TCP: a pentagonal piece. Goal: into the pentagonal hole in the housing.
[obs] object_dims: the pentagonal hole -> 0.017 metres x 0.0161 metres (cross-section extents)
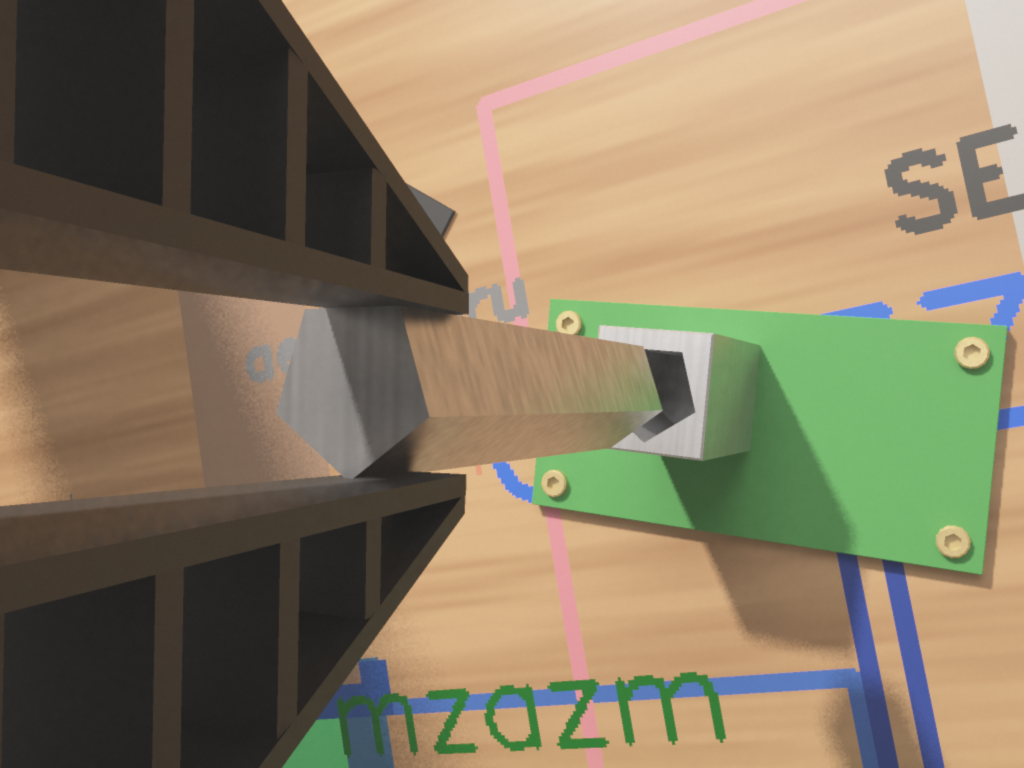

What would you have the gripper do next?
Twist the pentagonal piece 5° clockwise, as seen from its rear end. Move the pentagonal piece 1.0 mm away from the viewer. Then slide it straight in.

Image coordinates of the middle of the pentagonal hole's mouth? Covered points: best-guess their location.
(648,391)

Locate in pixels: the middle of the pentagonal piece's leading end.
(610,392)

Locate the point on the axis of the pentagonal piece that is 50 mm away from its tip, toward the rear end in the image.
(452,387)

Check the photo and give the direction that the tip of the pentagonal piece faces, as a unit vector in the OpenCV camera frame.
[0.43, 0.02, 0.90]

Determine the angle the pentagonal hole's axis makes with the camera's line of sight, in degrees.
17°

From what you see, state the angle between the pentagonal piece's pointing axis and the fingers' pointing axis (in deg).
0°

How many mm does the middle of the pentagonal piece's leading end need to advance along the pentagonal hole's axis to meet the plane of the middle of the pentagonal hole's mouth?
22.4 mm

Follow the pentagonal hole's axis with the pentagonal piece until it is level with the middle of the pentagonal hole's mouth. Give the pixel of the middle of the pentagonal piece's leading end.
(654,393)

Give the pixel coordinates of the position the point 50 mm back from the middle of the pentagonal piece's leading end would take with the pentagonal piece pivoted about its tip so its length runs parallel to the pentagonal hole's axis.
(452,387)

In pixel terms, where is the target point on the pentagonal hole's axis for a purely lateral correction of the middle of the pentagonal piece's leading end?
(604,390)
